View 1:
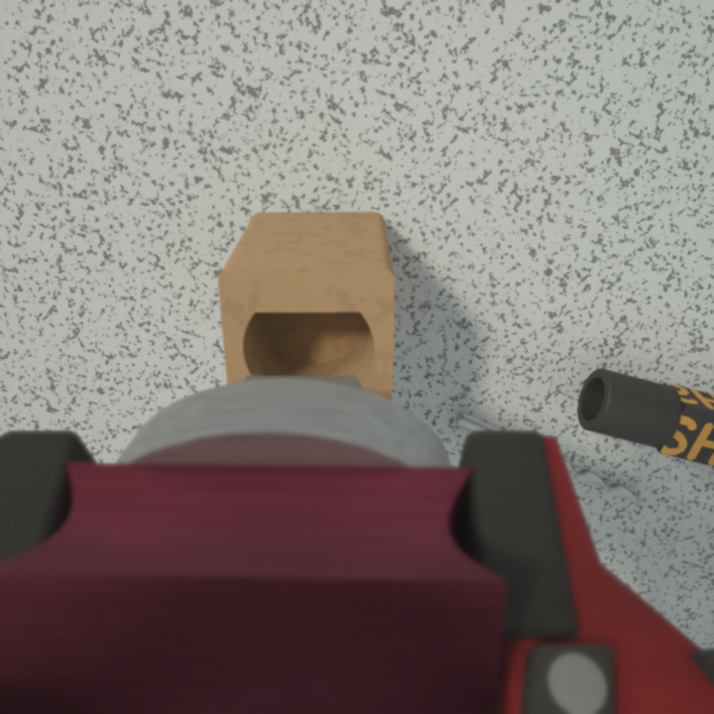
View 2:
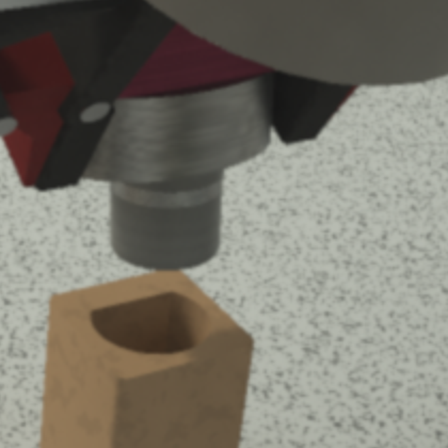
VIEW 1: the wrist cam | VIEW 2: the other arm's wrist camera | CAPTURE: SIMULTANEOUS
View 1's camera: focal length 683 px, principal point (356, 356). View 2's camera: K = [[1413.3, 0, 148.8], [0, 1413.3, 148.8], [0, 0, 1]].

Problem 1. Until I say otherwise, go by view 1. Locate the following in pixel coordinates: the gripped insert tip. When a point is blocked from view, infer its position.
(302, 409)
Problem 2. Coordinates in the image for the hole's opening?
(308, 350)
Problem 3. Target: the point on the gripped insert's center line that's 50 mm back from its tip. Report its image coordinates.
(243, 660)
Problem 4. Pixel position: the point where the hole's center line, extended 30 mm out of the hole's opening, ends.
(295, 445)
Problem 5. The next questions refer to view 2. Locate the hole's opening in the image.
(150, 319)
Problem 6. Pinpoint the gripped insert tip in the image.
(164, 247)
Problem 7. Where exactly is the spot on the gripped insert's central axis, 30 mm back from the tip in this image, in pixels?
(168, 87)
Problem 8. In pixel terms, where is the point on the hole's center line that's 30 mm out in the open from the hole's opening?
(166, 174)
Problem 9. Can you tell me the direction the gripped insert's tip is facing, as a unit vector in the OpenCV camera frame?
[-0.02, 0.93, 0.38]
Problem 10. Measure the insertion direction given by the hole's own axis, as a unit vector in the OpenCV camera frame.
[-0.09, 0.89, 0.44]
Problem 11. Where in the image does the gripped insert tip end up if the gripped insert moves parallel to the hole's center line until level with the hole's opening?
(156, 325)
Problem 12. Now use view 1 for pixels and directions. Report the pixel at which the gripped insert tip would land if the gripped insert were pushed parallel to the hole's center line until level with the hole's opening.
(308, 361)
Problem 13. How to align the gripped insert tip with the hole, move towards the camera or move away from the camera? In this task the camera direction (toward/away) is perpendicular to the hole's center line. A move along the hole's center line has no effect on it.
Towards
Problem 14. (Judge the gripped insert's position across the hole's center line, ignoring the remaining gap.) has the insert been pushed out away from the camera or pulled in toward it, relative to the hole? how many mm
pushed out away from the camera, 2.1 mm
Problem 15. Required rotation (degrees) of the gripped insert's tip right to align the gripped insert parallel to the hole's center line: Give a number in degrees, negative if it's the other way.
-2.3
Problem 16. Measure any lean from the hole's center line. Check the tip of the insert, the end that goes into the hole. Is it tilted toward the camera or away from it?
Away from it
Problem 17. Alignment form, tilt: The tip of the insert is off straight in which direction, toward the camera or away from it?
The tip is off straight by 5.3° away from the camera.
